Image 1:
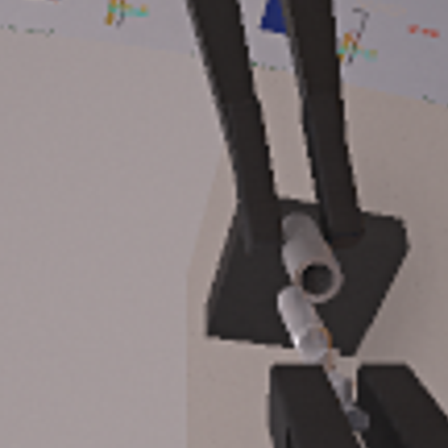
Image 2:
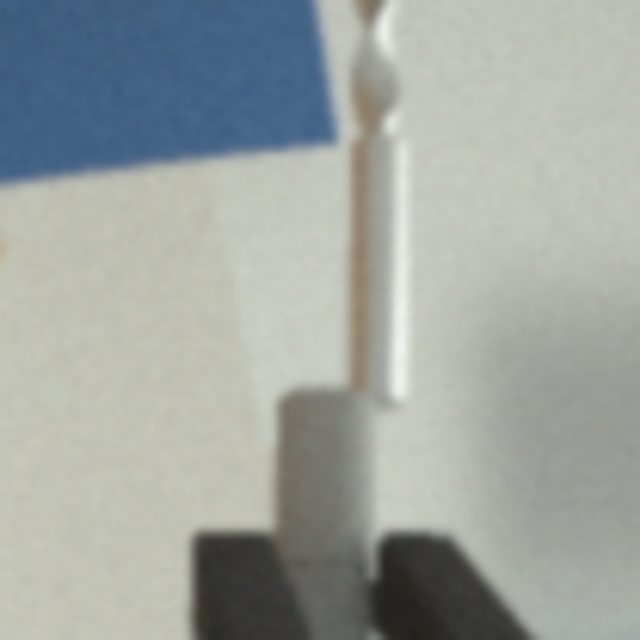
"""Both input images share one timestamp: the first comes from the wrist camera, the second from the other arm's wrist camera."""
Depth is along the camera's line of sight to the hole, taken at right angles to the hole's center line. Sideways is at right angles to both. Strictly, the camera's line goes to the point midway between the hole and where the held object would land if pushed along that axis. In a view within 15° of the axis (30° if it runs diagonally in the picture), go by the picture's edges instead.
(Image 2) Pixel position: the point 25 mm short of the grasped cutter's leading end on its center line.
(377, 212)

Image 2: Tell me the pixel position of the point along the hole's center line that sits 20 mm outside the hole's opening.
(328, 252)

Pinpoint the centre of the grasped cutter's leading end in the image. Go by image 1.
(291, 300)

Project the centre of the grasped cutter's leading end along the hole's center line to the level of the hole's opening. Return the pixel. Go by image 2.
(374, 421)

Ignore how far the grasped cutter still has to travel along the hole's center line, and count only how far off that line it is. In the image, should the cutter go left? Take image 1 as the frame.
No

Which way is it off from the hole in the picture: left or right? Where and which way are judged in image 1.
Left

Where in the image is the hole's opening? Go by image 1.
(317, 279)

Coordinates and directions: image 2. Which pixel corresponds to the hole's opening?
(326, 404)

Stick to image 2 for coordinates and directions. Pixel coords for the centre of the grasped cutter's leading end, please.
(374, 405)

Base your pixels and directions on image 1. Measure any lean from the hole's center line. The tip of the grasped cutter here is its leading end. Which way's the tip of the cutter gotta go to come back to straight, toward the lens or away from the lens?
Toward

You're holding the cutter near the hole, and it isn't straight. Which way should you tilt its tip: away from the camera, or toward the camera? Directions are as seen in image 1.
toward

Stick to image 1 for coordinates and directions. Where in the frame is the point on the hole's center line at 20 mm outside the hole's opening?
(331, 311)

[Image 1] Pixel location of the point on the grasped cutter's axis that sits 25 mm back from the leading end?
(306, 329)

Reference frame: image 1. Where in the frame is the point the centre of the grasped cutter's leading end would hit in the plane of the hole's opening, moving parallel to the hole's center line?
(290, 297)
